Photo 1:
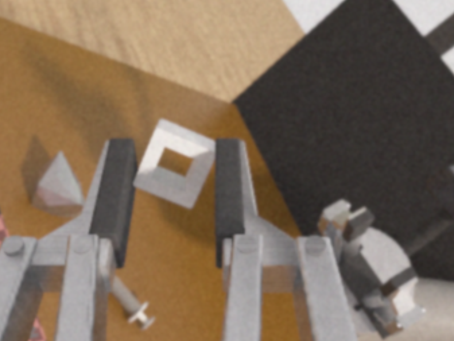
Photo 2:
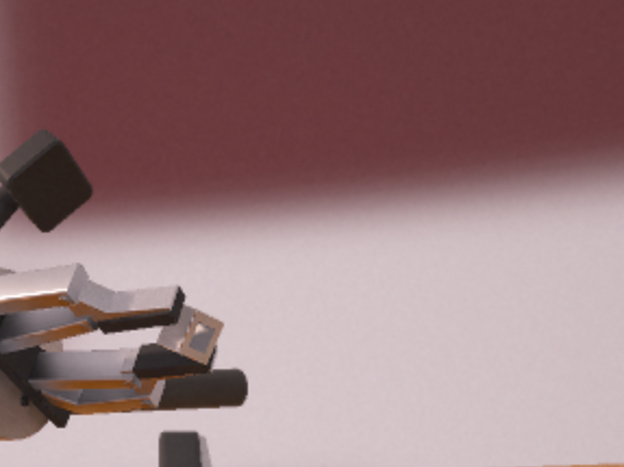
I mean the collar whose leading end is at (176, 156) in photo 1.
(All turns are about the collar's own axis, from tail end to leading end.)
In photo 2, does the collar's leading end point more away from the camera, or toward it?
Toward

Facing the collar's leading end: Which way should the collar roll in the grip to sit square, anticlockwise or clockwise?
Clockwise

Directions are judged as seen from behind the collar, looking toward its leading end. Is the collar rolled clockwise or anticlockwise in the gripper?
Clockwise
